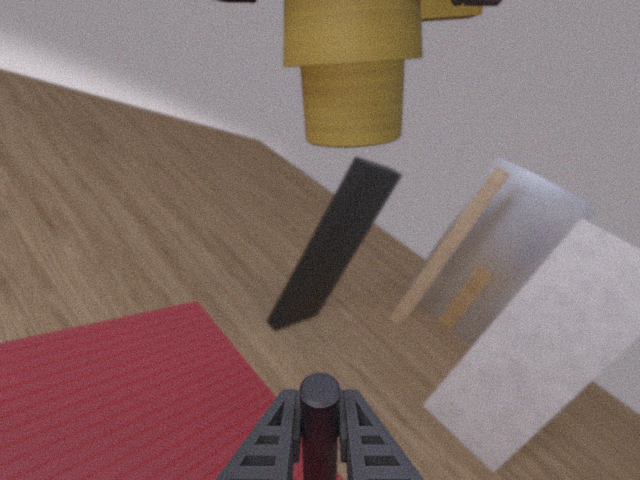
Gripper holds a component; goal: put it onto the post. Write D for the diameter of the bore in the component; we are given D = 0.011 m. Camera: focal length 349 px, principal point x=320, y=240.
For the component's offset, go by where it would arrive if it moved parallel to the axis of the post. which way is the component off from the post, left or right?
right
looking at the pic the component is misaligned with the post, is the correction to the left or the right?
to the left
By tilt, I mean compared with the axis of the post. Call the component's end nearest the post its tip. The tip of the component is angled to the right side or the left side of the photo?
It is angled to the right side.
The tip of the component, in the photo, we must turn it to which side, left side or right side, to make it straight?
left
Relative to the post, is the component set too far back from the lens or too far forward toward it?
Too far forward toward the lens, 1.8 mm.
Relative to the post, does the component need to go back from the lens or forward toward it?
Back from the lens, 1.8 mm.
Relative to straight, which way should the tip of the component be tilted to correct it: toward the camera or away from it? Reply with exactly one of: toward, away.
away
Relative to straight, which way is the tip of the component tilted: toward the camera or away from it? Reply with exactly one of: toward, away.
toward
